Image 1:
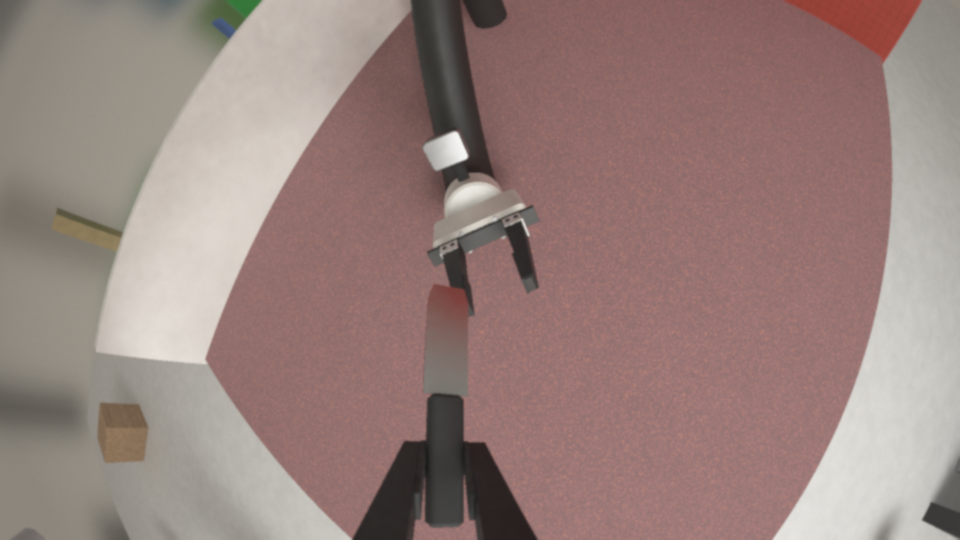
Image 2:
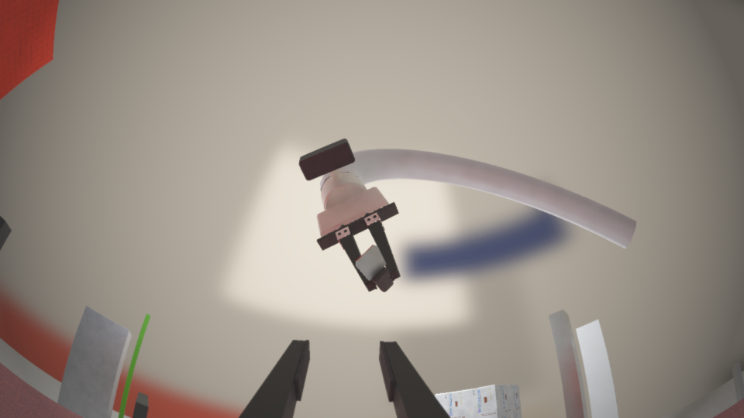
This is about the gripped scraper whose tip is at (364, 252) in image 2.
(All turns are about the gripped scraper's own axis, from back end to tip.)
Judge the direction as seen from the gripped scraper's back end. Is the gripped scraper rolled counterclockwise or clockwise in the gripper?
clockwise
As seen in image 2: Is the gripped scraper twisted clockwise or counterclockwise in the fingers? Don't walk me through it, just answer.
counterclockwise
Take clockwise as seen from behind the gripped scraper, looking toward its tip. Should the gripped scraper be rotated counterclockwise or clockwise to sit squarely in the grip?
counterclockwise
